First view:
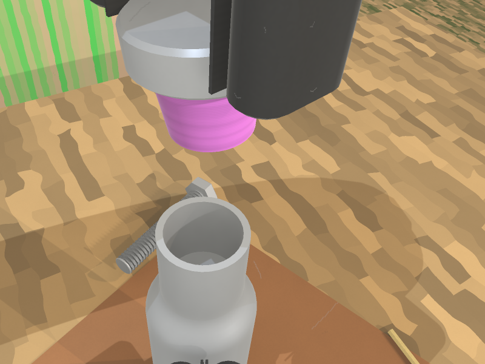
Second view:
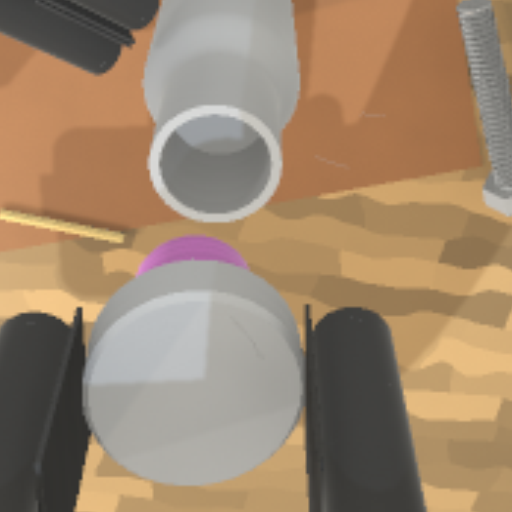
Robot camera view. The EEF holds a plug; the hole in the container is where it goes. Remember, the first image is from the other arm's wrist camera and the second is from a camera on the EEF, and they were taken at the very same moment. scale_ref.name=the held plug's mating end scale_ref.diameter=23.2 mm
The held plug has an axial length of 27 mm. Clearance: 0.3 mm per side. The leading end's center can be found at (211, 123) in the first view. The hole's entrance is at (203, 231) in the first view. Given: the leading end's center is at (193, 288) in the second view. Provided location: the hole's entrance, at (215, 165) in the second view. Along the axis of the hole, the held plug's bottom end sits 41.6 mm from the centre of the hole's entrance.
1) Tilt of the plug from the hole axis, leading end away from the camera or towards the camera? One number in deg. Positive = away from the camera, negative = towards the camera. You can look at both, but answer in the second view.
4.2
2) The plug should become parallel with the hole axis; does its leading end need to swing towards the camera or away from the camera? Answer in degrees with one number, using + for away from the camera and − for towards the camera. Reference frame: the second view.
-4.2
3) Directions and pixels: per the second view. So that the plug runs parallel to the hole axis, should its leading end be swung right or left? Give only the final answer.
right
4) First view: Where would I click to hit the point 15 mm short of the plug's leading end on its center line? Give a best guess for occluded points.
(206, 65)
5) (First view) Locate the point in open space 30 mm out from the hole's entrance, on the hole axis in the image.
(205, 155)
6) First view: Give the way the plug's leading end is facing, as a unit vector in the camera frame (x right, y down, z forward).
[0.03, 0.71, 0.70]
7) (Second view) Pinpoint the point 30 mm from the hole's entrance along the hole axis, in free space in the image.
(209, 248)
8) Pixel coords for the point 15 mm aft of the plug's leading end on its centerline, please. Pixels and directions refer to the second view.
(194, 343)
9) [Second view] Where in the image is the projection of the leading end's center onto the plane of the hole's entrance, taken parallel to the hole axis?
(205, 164)
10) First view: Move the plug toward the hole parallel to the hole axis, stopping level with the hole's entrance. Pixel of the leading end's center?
(207, 236)
